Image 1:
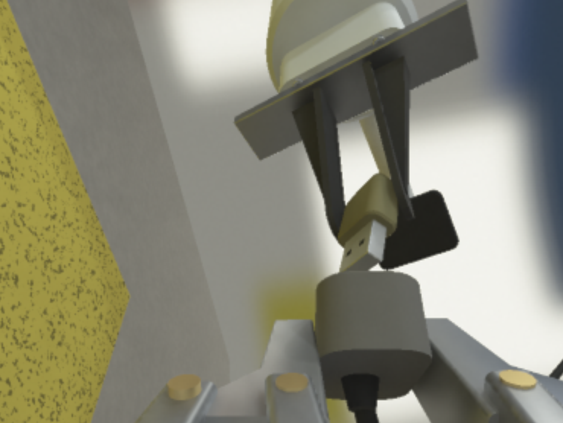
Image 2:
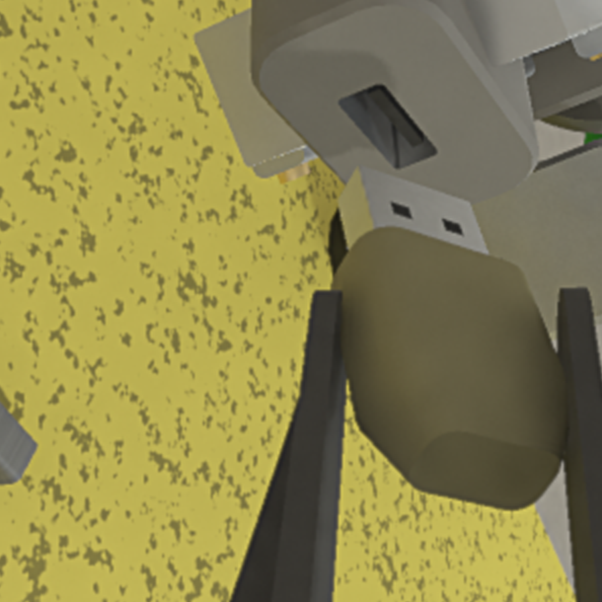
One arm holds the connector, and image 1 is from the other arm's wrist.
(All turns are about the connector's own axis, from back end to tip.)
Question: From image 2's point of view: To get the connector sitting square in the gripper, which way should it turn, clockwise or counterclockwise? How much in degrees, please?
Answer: counterclockwise, 29.7 degrees
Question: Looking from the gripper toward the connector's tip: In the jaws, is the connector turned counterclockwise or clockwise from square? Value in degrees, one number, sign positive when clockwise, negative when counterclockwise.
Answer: 29.7
